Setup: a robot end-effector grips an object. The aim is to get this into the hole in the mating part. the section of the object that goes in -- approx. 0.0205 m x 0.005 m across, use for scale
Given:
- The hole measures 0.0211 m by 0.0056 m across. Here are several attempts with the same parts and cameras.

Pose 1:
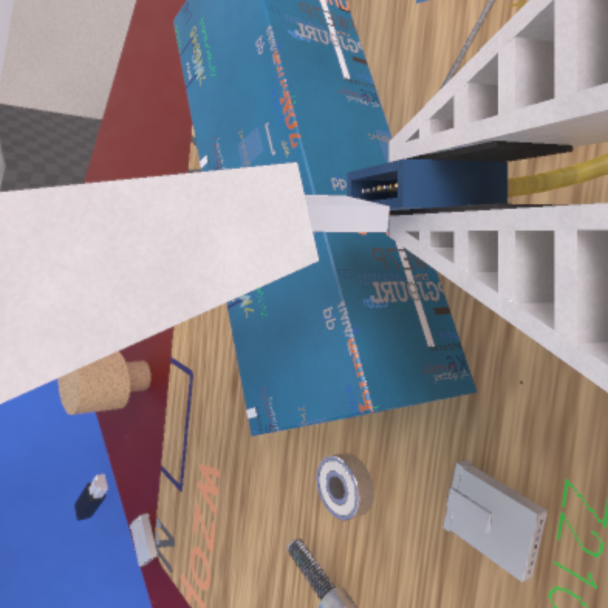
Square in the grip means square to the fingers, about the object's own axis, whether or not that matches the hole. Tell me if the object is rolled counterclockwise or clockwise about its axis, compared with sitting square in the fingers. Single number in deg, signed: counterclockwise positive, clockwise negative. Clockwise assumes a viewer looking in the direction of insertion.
-9

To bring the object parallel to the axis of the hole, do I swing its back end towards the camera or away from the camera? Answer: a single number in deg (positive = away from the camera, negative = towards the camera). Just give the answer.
-1

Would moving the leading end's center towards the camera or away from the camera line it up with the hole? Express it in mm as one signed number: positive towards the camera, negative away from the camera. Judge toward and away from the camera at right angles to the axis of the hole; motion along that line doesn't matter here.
-6.3

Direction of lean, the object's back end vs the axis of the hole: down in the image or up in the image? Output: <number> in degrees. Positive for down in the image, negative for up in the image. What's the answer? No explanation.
0

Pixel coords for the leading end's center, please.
(365, 212)

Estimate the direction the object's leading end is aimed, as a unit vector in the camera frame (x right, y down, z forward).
[0.98, 0.01, 0.19]

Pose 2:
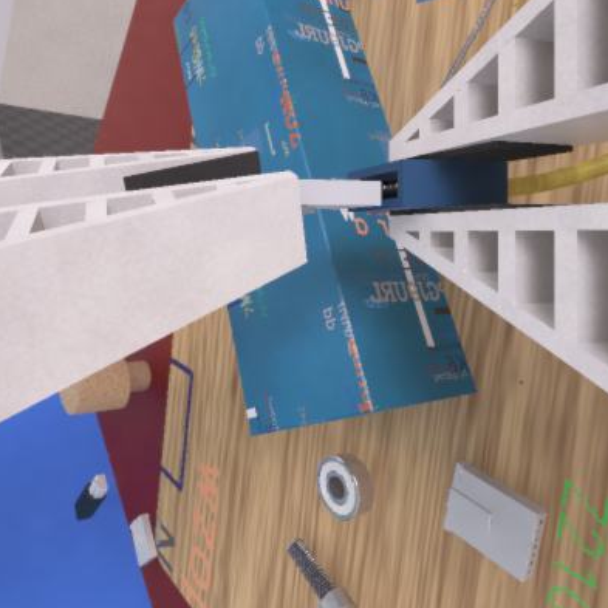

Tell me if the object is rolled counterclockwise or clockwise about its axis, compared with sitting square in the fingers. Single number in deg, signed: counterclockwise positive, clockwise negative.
+18

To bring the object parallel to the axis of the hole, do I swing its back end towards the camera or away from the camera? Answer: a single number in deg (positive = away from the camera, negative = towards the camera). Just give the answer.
0

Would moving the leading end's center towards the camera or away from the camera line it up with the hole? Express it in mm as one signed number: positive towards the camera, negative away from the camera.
+1.9

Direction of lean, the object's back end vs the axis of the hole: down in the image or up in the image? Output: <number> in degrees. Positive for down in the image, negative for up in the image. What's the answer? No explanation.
0

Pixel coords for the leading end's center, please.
(359, 196)

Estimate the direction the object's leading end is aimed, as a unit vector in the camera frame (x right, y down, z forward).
[0.98, 0.00, 0.21]

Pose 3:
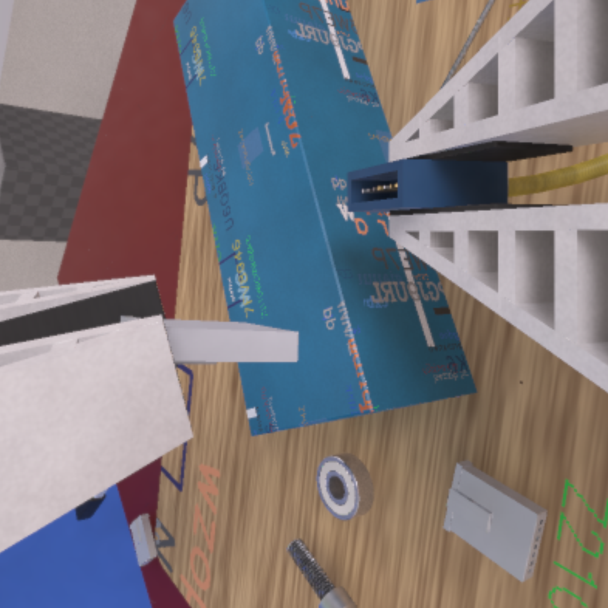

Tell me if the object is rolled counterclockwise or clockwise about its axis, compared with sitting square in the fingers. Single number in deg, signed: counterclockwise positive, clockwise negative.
+13

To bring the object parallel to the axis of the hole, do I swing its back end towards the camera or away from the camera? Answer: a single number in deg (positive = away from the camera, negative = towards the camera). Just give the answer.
+12

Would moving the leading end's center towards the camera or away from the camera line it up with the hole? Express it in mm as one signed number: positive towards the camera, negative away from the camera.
-12.7

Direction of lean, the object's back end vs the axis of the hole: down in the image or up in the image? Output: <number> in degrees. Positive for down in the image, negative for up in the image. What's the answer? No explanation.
-5

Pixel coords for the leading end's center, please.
(269, 340)

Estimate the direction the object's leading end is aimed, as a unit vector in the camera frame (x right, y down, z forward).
[0.91, 0.10, 0.40]

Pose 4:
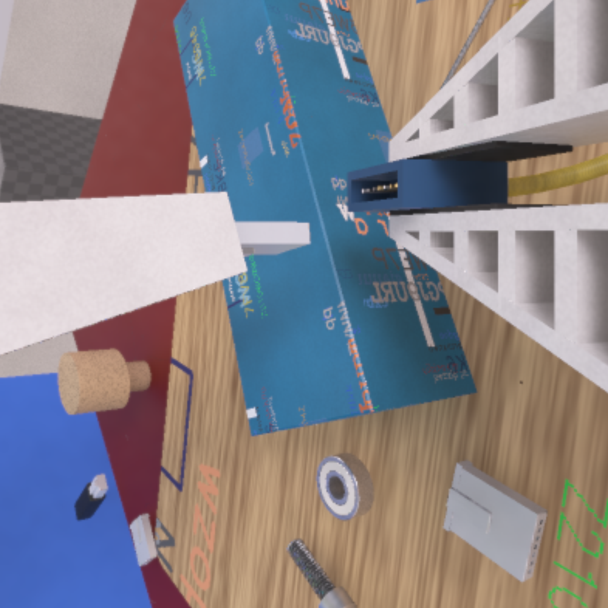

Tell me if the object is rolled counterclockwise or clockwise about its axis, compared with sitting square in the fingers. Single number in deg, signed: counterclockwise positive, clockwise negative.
0

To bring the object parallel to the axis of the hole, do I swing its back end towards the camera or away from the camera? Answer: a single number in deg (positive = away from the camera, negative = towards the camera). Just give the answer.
+4

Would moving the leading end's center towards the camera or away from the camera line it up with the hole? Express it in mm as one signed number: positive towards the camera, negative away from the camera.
+19.7

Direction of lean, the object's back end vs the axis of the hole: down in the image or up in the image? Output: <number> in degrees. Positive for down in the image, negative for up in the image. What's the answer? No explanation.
0

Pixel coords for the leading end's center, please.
(292, 239)

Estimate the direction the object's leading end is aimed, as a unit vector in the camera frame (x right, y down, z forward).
[0.96, 0.00, 0.28]

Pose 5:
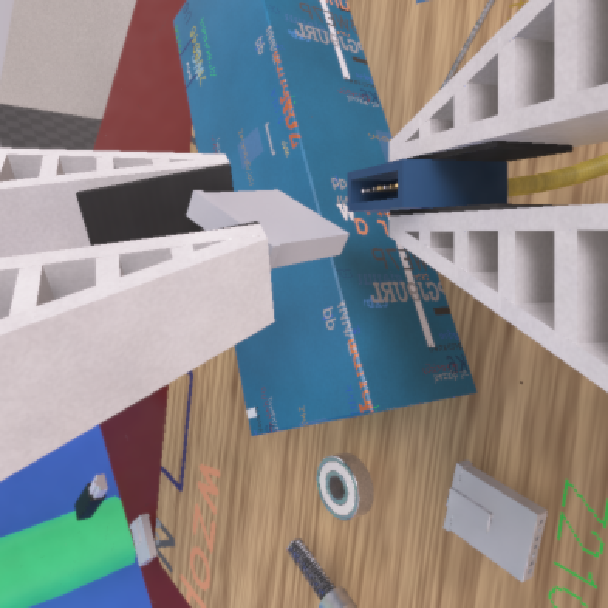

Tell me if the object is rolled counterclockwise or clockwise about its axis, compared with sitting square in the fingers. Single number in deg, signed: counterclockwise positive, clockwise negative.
+4

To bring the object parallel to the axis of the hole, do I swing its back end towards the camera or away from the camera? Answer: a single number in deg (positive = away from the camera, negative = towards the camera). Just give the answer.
+33

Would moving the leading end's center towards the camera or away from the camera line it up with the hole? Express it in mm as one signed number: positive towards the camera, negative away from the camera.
+0.1

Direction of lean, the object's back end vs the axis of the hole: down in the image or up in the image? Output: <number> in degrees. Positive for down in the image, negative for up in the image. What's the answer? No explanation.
+3

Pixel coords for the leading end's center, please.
(308, 220)

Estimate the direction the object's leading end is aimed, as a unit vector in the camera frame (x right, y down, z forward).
[0.71, -0.08, 0.70]

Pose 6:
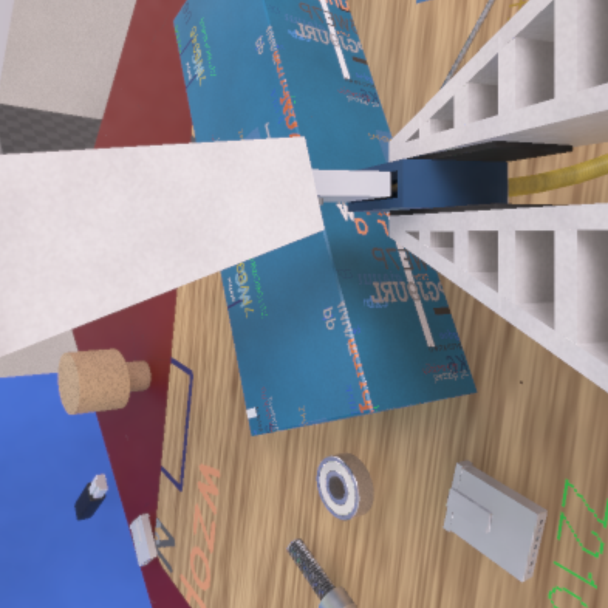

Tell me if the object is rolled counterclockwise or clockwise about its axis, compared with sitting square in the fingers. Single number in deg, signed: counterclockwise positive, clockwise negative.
0

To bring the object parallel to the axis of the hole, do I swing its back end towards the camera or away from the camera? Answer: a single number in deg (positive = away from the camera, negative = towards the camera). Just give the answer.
0

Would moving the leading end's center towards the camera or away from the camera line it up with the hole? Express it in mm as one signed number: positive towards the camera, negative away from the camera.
0.0

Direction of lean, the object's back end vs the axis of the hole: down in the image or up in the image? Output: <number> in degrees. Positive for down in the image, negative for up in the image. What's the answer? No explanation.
0

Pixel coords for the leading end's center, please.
(367, 188)

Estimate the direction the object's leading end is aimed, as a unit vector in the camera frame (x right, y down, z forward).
[0.98, 0.00, 0.21]

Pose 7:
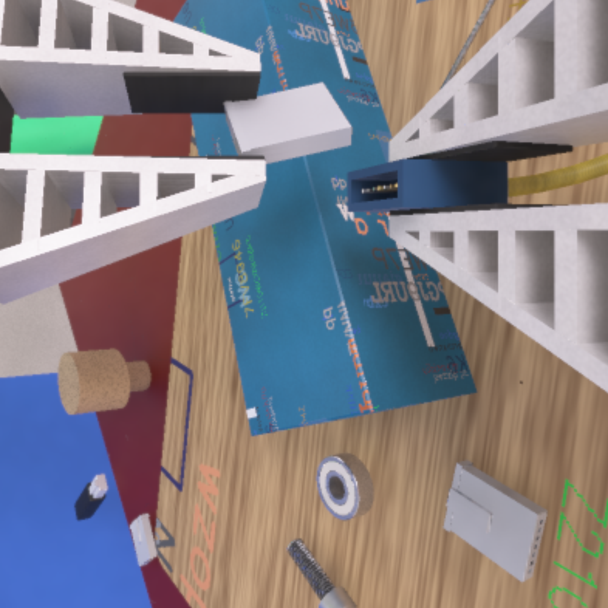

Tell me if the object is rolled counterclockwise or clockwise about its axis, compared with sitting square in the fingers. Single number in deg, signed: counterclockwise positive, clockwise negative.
+29

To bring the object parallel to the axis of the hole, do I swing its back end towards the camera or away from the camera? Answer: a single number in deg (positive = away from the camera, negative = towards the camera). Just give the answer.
-8

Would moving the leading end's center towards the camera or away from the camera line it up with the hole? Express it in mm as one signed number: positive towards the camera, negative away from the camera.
+13.8

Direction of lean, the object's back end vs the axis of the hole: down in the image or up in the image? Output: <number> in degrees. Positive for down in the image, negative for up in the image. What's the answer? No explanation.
+14

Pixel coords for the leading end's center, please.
(337, 112)

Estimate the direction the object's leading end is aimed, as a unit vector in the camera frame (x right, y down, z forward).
[0.98, -0.22, 0.03]

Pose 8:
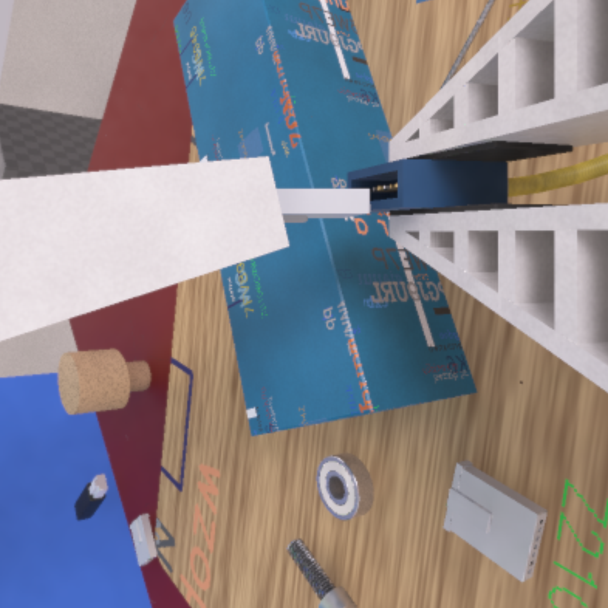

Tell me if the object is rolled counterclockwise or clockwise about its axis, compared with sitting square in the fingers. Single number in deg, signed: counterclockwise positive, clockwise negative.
-1

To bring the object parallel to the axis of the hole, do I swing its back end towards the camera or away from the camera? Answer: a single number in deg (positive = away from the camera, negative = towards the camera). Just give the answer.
-12

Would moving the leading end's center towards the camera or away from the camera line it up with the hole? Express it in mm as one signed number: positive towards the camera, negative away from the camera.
-0.3

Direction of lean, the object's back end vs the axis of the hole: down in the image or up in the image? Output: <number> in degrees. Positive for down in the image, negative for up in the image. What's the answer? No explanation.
+1

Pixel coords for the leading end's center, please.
(357, 204)

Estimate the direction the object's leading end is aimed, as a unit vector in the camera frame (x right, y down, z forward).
[1.00, 0.00, 0.01]
